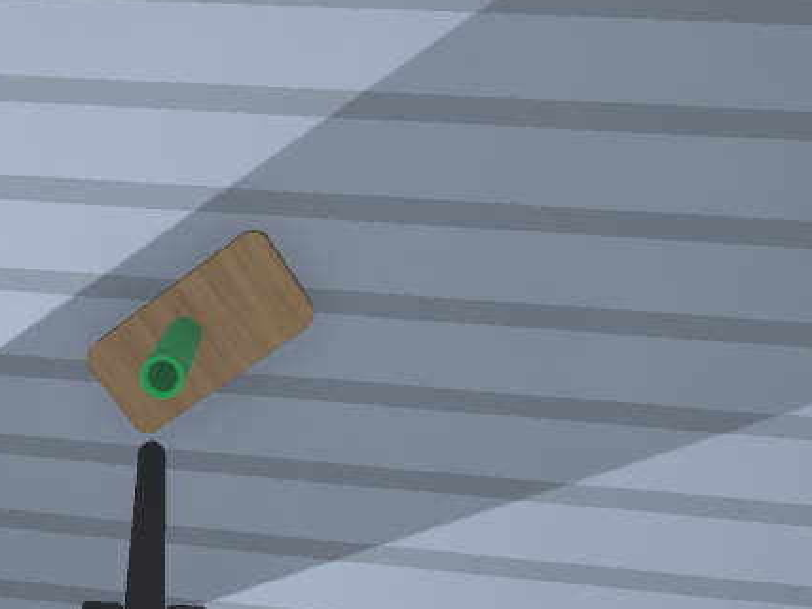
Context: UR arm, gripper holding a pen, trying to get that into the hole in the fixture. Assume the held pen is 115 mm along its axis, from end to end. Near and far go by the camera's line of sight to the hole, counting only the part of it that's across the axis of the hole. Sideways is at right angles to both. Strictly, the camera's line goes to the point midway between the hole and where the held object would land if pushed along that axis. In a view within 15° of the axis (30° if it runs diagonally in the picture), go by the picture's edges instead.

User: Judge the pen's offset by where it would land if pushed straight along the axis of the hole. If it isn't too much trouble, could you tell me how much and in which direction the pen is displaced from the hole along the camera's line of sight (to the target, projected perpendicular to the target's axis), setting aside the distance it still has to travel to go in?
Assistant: 17.1 mm away from the camera
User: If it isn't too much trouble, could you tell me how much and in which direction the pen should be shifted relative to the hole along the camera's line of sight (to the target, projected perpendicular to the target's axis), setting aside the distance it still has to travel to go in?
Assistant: 17.1 mm toward the camera
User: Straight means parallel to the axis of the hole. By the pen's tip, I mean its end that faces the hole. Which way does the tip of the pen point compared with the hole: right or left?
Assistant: Left
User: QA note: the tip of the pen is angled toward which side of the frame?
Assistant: Left
